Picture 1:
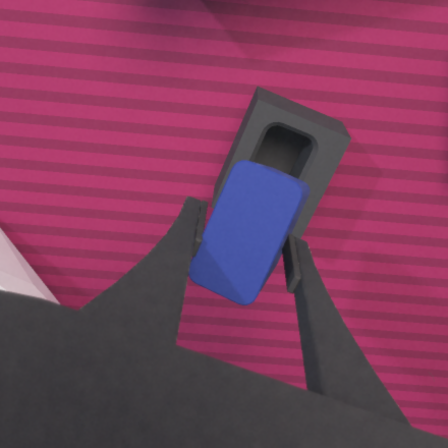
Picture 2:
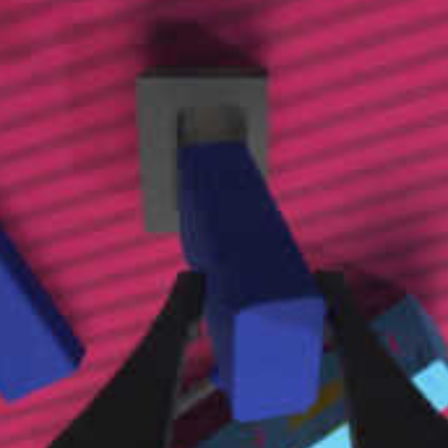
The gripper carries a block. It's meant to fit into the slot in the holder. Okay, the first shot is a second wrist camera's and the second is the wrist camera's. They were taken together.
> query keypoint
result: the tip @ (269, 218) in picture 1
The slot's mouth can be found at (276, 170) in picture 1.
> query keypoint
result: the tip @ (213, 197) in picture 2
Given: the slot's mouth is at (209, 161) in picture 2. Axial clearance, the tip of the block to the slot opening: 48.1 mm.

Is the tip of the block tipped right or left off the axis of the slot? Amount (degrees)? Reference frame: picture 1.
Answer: 5 degrees right
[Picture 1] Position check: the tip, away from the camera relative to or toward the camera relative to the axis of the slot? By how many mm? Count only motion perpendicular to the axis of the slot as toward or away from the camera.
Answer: 0.2 mm away
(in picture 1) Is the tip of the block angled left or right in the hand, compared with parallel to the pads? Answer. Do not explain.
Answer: right
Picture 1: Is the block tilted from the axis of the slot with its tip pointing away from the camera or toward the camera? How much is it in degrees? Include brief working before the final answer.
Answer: Tip at (269, 218)
50 mm back along its center line: (250, 229)
If it were straight, that would be at (274, 293)
The difference has a component of 59.7 px toward the camera
At about 3.29 px/mm, that's 59.7 / 3.29 = 18.1 mm
Its rear end leans asin(18.1 / 50) = 21° that way, so its tip points away from the camera
Answer: 21 degrees away
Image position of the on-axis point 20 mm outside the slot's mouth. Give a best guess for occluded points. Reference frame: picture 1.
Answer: (278, 187)
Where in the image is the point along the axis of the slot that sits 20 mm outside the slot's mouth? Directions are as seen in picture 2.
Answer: (205, 177)
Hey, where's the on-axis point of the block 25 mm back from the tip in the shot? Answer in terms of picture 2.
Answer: (234, 252)
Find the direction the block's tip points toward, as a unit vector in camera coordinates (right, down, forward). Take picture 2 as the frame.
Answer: [-0.26, -0.59, 0.77]
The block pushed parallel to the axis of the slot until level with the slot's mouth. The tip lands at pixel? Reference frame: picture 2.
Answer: (221, 154)
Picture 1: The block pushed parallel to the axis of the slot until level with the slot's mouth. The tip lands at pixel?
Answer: (265, 172)
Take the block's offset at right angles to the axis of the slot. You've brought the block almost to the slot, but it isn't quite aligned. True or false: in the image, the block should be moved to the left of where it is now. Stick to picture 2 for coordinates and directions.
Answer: True
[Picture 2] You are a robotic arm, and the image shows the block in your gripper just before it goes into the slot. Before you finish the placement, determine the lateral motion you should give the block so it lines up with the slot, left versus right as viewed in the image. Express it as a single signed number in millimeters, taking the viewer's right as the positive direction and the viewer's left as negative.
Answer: -4.1 mm
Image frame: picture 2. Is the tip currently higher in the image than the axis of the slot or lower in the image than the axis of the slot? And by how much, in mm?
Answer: 2.5 mm higher
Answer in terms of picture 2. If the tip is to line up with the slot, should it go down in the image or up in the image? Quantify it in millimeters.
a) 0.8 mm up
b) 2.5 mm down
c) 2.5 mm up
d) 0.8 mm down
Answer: b
